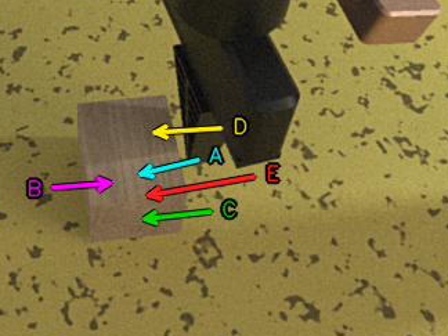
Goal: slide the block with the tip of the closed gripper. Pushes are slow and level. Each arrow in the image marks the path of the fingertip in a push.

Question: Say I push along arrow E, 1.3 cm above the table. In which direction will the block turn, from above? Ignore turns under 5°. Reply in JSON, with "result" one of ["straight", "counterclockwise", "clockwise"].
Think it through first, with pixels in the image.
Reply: The push goes from [253, 176] to [148, 195].
In the image, it goes mostly left.
The center of mass is at [128, 168]. Projected to the push's height, it's at [128, 177].
The push's line passes below the center of mass.
Pushing left, below the center of mass, turns it clockwise.
Answer: {"result": "clockwise"}
